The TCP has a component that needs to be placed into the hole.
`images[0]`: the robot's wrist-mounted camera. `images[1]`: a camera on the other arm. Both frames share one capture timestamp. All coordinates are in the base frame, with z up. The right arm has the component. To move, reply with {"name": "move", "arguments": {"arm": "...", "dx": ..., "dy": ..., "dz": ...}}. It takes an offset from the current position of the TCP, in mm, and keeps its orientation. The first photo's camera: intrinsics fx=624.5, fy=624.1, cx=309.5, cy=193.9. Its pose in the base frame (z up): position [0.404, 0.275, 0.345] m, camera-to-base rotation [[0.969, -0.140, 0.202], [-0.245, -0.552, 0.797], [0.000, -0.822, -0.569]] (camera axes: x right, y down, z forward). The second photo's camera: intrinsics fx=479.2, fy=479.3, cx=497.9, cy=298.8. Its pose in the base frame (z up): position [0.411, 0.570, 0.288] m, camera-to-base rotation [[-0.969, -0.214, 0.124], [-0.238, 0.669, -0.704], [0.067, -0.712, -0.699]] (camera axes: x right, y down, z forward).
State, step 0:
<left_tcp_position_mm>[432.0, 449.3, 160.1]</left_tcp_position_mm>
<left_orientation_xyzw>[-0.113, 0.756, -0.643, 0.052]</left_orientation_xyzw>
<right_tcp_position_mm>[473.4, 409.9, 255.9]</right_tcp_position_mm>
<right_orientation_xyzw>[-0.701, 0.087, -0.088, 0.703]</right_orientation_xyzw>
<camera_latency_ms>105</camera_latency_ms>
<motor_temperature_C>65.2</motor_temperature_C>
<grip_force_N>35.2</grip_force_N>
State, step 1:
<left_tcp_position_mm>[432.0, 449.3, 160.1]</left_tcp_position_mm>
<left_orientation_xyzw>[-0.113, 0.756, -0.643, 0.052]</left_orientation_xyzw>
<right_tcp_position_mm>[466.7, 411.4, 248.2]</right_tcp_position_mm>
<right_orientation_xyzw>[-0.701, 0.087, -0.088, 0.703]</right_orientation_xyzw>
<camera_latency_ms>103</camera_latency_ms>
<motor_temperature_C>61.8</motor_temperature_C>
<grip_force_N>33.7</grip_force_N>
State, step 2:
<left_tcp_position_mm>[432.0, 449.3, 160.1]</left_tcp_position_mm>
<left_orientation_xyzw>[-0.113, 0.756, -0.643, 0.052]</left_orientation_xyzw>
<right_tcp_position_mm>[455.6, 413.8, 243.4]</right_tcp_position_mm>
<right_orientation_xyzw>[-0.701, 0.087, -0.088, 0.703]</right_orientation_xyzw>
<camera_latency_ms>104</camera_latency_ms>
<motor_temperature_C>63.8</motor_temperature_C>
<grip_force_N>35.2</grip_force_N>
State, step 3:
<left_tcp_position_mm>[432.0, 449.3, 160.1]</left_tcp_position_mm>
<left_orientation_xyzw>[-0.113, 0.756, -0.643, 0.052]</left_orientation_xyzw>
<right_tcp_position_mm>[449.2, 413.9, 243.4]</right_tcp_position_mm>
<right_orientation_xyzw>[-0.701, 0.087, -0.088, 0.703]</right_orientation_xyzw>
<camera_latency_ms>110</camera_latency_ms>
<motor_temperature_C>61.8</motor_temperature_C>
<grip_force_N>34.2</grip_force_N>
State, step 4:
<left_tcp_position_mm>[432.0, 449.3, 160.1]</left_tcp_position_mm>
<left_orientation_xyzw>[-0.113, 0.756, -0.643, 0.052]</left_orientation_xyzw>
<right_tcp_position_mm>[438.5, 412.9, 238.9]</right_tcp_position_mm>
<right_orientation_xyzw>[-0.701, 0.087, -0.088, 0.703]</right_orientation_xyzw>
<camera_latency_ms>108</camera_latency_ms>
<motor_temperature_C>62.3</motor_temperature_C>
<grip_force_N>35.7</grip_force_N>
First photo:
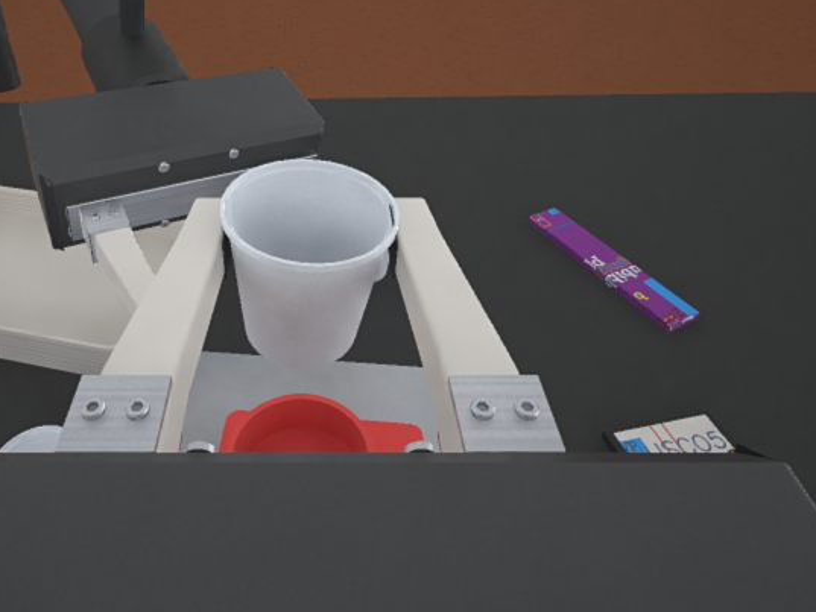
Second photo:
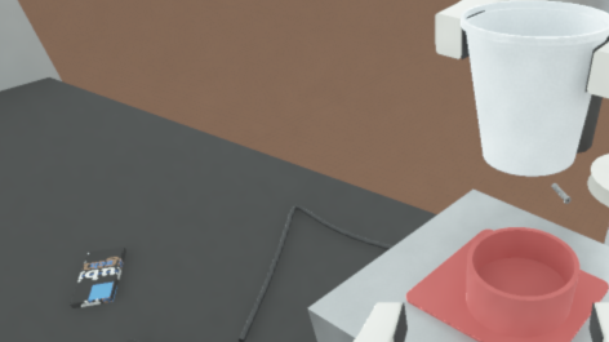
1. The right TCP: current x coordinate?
438.5 mm
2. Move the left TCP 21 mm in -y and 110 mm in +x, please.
{"name": "move", "arguments": {"arm": "left", "dx": 110.0, "dy": -21.0, "dz": 0.0}}
